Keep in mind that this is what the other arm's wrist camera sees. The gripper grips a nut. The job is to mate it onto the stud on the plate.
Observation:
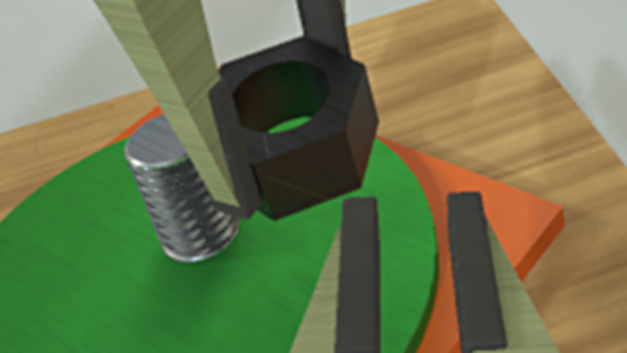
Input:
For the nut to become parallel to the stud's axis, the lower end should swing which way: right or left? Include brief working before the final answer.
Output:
Lower end at [298, 153]
10 mm back along its center line: [287, 119]
If it were straight, that would be at [287, 116]
The difference has a component of 1.5 px left
At about 4.88 px/mm, that's 1.5 / 4.88 = 0.3 mm
Its top leans asin(0.3 / 10) = 2° that way, so its lower end points right
=> Left
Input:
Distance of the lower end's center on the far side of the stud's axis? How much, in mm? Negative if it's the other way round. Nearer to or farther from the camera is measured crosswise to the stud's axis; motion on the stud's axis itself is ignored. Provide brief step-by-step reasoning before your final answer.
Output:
Lower end at [298, 153], stud at [166, 136]
Gap along the axis ≈ 1.9 mm
Pushed straight on, it lands at [300, 159]
Its miss has a component of 66.8 px closer to the camera
Scale that way ≈ 2.76 px/mm
Offset = 66.8 / 2.76 = 24.2 mm
=> -24.2
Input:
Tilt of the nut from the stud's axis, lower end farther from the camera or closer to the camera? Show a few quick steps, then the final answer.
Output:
Lower end at [298, 153]
10 mm back along its center line: [287, 119]
If it were straight, that would be at [287, 116]
The difference has a component of 2.8 px closer to the camera
At about 2.91 px/mm, that's 2.8 / 2.91 = 1.0 mm
Its top leans asin(1.0 / 10) = 6° that way, so its lower end points farther from the camera
=> Farther
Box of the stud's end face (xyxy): [127, 111, 204, 163]
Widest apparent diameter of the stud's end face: 81 px
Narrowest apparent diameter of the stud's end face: 46 px
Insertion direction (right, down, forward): [0.18, 0.85, 0.50]
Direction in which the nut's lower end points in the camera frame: [0.18, 0.79, 0.58]
